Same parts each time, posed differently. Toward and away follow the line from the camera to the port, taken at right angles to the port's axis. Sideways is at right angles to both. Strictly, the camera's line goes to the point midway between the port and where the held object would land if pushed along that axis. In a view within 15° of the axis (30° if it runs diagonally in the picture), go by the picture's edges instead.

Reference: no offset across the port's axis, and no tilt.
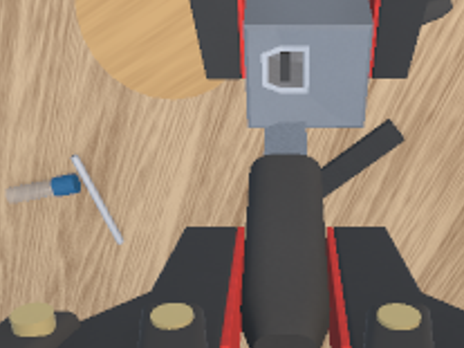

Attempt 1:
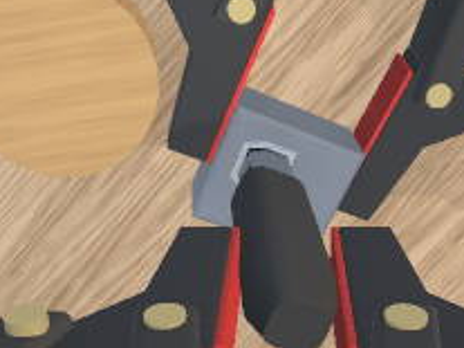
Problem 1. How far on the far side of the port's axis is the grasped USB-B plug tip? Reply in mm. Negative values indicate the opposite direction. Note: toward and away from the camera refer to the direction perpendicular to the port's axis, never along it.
0.0

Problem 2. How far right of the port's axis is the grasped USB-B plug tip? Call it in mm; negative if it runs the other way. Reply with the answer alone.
0.0

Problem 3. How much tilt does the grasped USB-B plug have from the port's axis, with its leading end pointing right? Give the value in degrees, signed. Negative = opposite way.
0

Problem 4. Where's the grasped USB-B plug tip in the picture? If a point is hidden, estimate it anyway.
(261, 170)

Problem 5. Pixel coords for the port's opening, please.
(261, 168)

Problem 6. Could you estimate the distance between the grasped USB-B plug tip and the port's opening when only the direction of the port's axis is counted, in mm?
1.0 mm

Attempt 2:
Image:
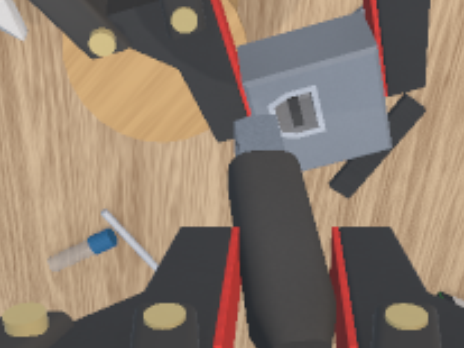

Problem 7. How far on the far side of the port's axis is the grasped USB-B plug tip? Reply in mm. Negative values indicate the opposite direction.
-5.7

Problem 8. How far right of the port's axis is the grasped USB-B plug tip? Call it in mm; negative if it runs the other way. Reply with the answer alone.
-8.4

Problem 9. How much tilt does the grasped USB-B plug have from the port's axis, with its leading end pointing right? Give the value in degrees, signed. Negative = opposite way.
-2

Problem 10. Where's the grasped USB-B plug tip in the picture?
(254, 133)

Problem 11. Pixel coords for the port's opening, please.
(296, 114)

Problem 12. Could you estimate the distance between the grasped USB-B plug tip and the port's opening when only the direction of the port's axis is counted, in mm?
12.2 mm

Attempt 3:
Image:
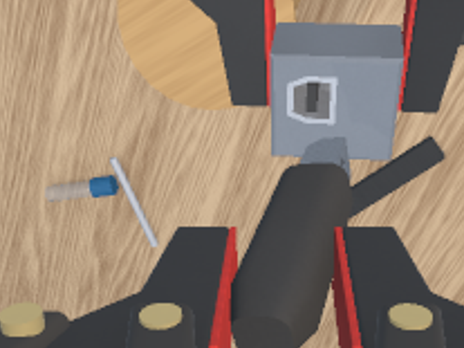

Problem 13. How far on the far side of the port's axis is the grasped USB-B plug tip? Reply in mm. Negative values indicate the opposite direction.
-0.1

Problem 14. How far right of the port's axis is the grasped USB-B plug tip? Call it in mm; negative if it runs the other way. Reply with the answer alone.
4.3

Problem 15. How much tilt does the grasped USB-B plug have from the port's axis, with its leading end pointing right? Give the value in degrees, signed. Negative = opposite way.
8

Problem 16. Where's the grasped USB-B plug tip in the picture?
(329, 157)

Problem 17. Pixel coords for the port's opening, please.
(311, 100)

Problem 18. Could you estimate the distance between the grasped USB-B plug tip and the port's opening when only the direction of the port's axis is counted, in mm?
20.3 mm

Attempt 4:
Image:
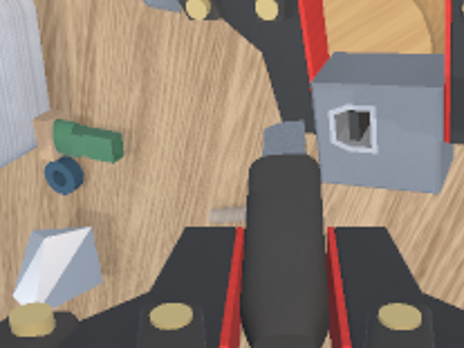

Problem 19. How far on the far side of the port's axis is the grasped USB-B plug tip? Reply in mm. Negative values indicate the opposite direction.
-2.8

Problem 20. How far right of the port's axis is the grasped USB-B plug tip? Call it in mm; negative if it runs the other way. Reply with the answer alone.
-9.5

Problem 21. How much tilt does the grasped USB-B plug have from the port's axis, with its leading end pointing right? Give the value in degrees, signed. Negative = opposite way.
-19

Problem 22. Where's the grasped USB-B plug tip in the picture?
(285, 140)

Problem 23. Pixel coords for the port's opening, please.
(352, 128)

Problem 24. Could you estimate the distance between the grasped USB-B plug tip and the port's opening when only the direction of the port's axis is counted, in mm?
19.6 mm

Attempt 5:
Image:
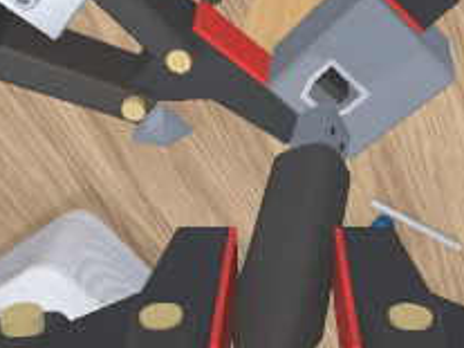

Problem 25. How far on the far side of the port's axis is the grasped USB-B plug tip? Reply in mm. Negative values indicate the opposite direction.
-1.2

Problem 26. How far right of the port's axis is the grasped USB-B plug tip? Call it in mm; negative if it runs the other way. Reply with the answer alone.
-1.4

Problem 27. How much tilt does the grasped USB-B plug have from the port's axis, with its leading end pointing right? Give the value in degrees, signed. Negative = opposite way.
6

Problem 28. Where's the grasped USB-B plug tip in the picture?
(322, 123)

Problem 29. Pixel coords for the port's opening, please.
(332, 92)

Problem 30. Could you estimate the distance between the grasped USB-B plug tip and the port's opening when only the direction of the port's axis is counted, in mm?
11.9 mm

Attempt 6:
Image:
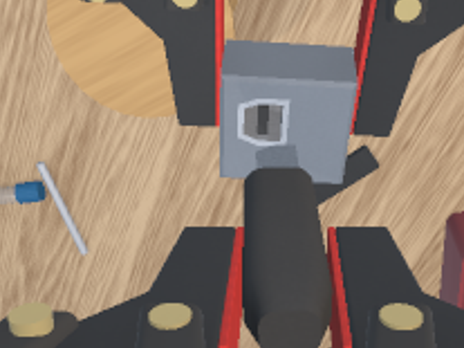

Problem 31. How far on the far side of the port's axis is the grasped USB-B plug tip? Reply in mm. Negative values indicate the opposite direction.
1.1

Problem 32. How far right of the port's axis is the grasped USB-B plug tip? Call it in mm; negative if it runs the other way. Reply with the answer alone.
2.8

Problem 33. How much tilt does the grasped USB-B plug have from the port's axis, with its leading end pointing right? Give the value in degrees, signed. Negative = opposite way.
-2

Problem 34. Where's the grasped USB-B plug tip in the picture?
(275, 164)

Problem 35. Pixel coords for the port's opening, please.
(262, 122)

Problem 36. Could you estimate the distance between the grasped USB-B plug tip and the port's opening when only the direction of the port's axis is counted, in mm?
12.8 mm

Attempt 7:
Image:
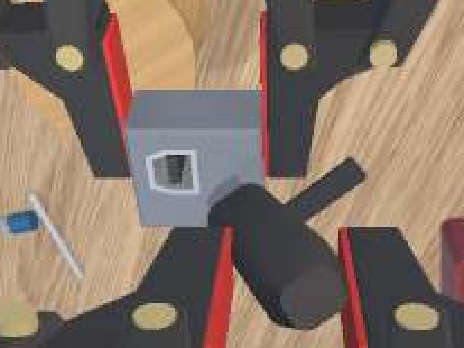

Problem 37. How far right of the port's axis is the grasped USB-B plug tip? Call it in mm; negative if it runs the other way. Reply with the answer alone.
11.6

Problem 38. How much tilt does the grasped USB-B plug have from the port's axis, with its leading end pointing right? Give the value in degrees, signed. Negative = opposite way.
-12

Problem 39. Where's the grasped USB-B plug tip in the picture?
(229, 202)

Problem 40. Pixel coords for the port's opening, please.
(172, 172)

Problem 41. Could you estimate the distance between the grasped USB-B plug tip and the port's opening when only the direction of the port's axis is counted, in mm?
8.0 mm
